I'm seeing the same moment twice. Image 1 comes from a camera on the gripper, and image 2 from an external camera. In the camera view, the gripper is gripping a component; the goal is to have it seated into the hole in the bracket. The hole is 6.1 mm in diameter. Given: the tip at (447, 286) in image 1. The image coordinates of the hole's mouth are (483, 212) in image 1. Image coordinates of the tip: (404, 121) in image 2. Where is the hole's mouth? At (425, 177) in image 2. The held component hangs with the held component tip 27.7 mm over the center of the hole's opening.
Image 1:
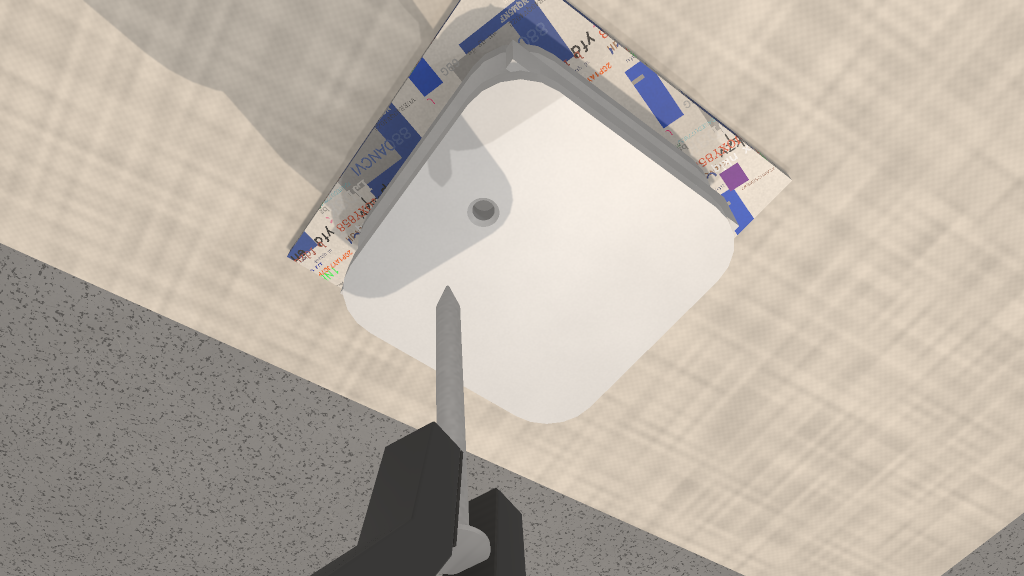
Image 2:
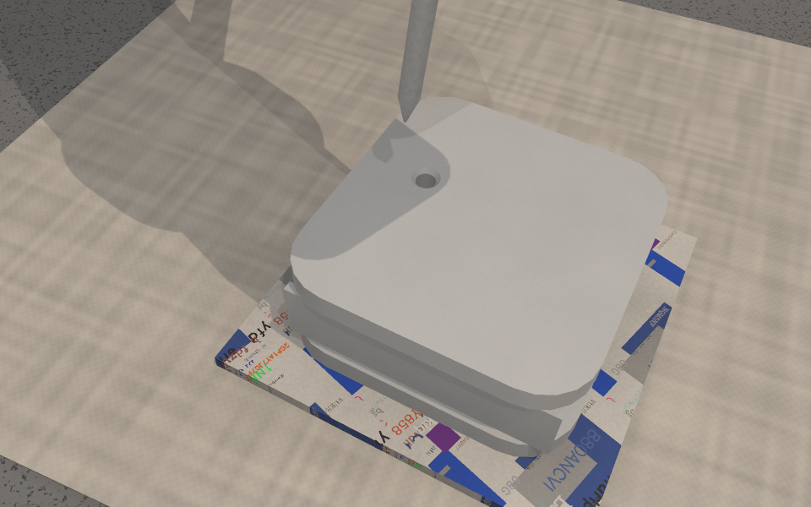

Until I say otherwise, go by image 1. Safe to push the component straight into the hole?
No. Tilt the component's rear end 4.9 deg left and 4.6 deg toward the camera, pivoting on its tip. Shift the component 7 mm right and 7 mm toward the camera. Then push it straight in.
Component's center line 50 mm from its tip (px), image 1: (451, 438)
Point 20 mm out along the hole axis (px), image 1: (480, 248)
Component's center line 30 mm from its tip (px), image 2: (420, 25)
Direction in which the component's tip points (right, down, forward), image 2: [-0.12, 0.58, 0.81]
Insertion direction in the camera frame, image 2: [-0.04, 0.64, 0.76]
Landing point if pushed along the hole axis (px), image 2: (401, 196)
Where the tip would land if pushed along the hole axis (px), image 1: (454, 234)
